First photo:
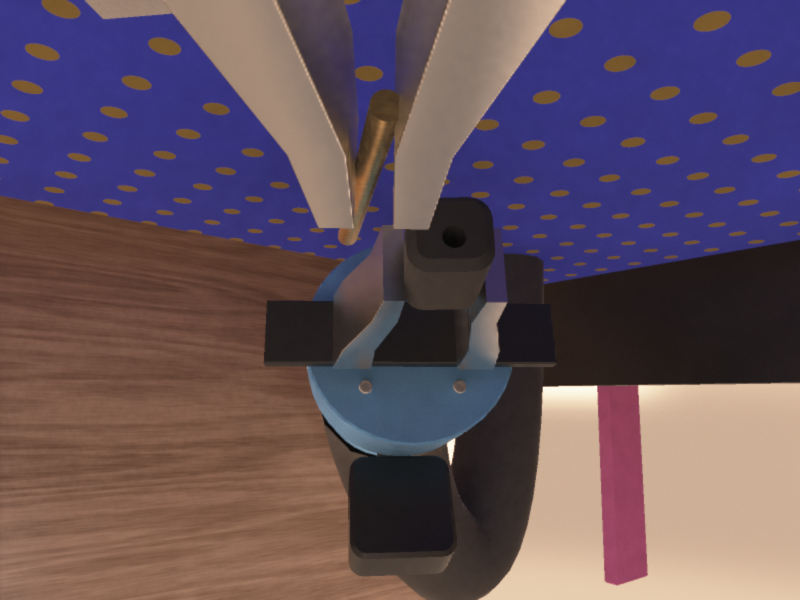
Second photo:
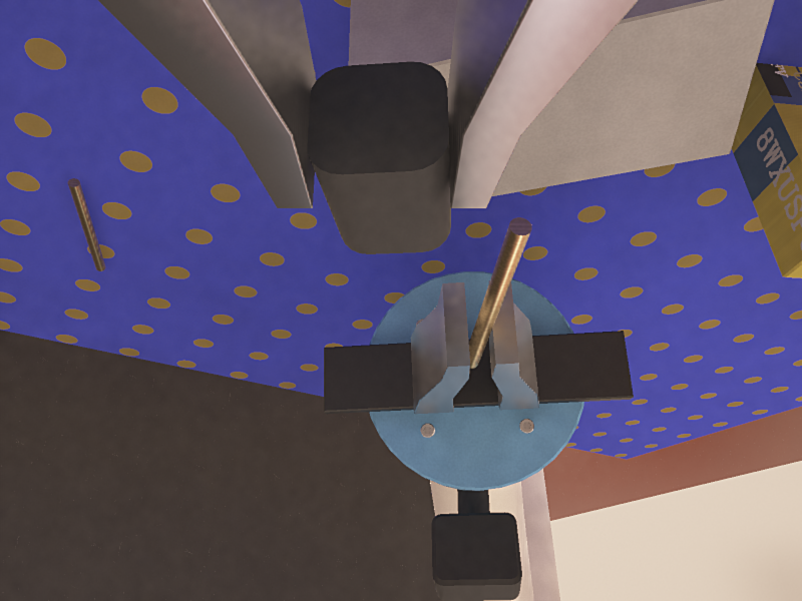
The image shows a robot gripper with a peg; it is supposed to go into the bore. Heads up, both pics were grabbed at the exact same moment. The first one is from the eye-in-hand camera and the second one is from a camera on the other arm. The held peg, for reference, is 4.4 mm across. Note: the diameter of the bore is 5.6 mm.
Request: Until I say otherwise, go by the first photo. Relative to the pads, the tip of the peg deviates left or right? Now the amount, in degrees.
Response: 9° left

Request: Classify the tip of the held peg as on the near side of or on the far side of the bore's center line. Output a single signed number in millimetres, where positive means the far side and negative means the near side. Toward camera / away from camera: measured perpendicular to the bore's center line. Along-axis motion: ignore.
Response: -2.4

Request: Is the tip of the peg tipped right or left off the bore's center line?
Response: left

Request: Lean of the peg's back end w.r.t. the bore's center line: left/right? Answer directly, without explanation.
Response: right

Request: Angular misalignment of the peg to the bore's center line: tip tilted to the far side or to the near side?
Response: far side
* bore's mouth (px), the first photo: (454, 236)
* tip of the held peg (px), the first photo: (347, 235)
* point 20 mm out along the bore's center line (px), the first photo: (464, 193)
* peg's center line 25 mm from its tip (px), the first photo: (358, 199)
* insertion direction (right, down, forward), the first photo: [-0.02, 0.33, 0.94]
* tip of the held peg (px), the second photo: (520, 226)
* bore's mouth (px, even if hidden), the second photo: (392, 221)
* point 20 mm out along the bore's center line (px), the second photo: (401, 264)
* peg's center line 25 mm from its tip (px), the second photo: (495, 293)
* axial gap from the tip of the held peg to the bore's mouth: 2.7 mm
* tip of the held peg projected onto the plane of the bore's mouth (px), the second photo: (522, 219)
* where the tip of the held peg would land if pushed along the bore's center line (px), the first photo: (348, 241)
